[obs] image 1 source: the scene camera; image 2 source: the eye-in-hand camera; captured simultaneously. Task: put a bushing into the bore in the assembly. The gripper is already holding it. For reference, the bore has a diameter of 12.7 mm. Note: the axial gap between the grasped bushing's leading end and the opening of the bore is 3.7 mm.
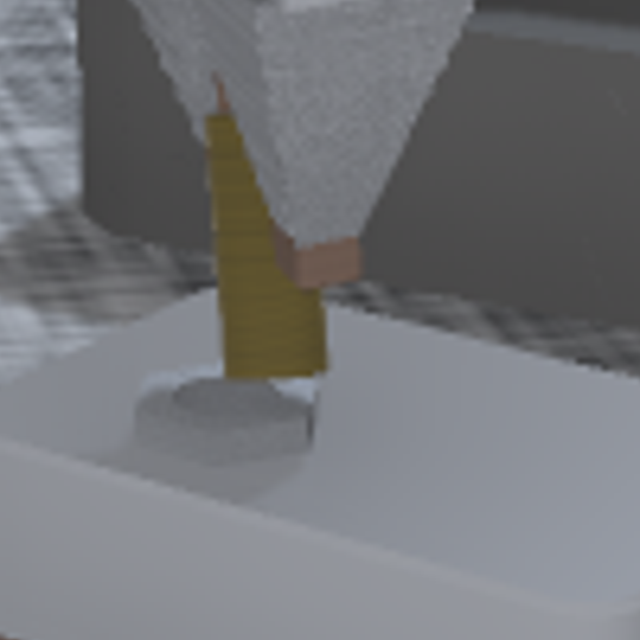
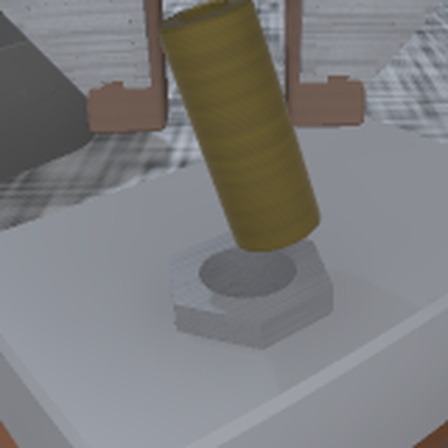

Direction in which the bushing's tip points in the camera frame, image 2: [0.31, 0.85, 0.41]
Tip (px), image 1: (276, 374)
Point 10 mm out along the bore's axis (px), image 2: (244, 202)
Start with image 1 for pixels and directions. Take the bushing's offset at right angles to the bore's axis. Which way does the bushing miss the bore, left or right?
right
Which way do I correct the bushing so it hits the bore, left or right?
left
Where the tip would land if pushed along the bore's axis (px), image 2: (277, 250)
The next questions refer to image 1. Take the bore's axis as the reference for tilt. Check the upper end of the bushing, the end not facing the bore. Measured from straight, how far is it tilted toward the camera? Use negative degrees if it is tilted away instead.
-15°
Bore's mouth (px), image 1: (226, 395)
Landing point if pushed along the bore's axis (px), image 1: (276, 404)
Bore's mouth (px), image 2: (247, 270)
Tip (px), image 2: (277, 226)
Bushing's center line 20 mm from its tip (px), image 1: (263, 201)
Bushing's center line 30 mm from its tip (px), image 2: (204, 14)
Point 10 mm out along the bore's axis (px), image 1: (226, 315)
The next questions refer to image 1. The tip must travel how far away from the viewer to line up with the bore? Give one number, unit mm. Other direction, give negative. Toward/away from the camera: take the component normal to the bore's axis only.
3
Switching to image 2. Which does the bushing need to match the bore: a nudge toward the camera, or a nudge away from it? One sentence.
It needs a nudge toward the camera.
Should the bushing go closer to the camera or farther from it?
Closer
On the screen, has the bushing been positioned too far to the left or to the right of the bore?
It has been positioned too far to the right.
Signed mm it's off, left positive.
-4 mm
